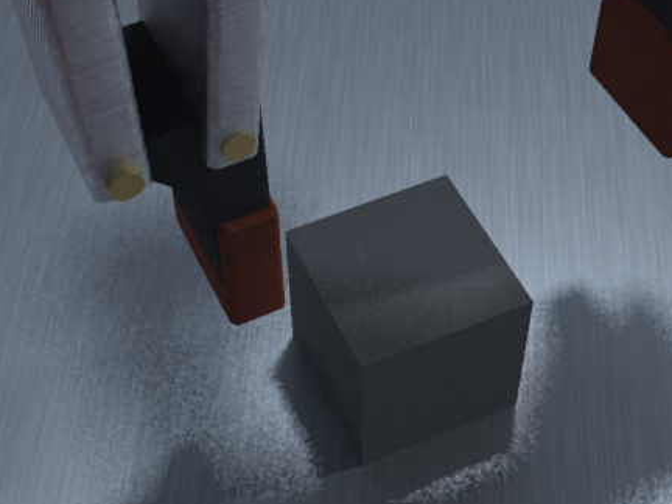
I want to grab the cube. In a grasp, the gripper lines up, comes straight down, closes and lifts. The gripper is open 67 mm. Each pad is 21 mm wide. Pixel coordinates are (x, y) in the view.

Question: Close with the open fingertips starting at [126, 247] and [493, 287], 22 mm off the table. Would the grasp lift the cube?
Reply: No.
